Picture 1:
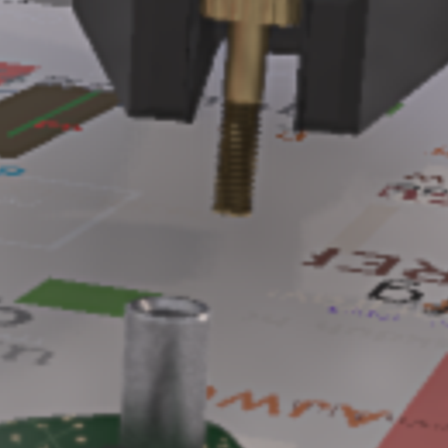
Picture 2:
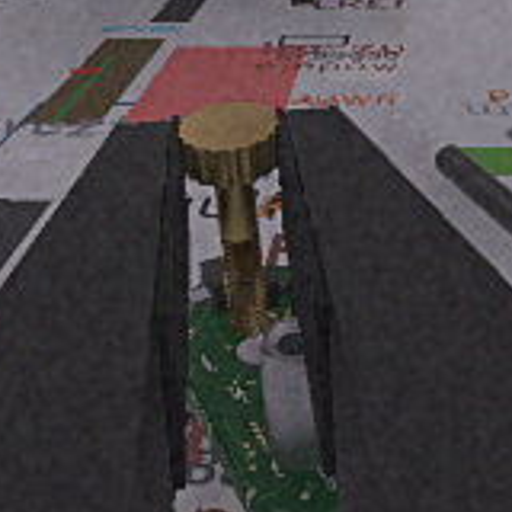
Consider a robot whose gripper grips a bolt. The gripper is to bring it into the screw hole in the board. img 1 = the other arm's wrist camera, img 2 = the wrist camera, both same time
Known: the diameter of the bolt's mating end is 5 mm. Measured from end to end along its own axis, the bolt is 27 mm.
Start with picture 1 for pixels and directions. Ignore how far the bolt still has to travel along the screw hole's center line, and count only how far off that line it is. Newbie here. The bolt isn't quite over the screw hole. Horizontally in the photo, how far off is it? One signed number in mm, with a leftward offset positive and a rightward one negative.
-6.7 mm

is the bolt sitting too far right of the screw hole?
yes

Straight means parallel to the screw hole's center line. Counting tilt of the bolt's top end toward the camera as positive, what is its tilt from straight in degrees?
-3°

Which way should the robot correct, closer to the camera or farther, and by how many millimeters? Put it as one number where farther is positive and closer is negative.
-8.7 mm

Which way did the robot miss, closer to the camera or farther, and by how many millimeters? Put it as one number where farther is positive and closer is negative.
+8.7 mm

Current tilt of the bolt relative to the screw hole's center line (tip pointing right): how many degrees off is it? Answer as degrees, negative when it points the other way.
-2

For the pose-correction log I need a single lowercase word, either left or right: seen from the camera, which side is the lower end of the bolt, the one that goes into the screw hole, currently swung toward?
left
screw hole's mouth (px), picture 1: (168, 306)
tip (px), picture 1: (231, 212)
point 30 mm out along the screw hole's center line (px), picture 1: (182, 45)
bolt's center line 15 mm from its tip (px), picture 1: (243, 84)
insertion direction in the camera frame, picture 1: [-0.08, 0.94, 0.32]
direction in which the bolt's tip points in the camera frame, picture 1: [-0.11, 0.96, 0.26]
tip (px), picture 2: (249, 322)
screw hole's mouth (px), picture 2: (295, 337)
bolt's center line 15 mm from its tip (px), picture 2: (237, 217)
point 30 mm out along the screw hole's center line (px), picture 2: (282, 134)
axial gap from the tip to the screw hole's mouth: 9.4 mm
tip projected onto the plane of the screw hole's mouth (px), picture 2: (253, 387)
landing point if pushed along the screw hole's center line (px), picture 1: (227, 290)
